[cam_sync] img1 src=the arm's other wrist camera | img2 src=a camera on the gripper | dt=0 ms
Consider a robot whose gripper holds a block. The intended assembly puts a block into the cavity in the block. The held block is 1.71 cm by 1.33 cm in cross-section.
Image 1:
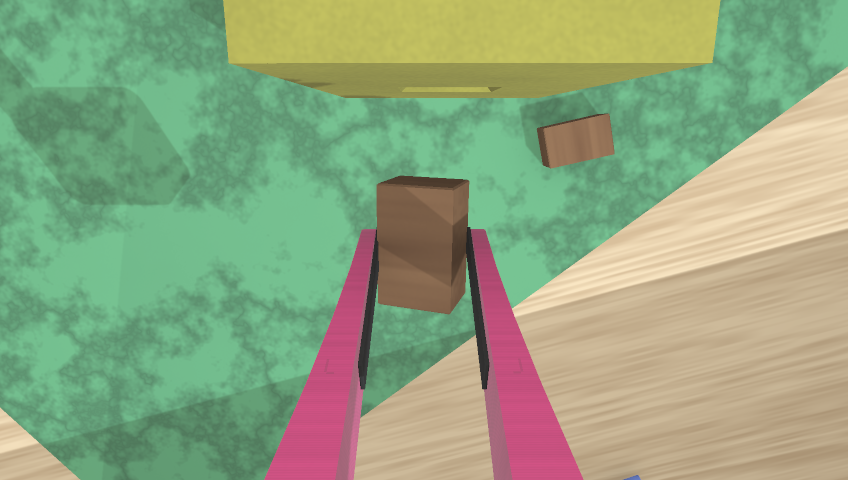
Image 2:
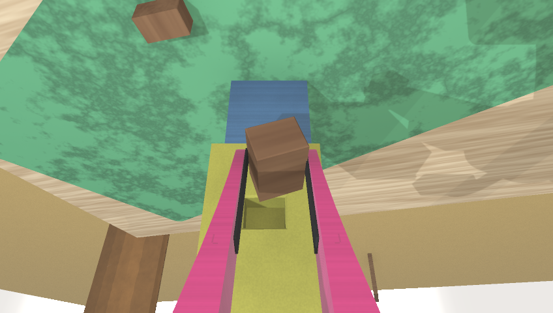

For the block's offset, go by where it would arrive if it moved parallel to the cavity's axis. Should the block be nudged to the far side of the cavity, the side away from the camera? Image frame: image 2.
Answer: No
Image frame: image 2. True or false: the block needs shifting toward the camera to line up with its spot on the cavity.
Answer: True
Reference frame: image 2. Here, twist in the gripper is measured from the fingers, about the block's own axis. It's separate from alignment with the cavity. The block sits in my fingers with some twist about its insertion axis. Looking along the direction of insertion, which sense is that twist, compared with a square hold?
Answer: Counterclockwise
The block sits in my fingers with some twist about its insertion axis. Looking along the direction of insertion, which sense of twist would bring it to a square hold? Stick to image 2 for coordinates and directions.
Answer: Clockwise
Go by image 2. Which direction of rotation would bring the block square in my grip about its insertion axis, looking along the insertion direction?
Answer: Clockwise
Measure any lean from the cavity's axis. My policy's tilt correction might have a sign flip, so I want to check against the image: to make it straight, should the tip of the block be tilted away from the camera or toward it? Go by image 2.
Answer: The tip should be tilted away from the camera.
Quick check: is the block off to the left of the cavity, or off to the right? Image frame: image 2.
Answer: It's off to the right.
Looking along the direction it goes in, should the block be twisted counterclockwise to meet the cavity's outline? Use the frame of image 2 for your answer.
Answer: No.
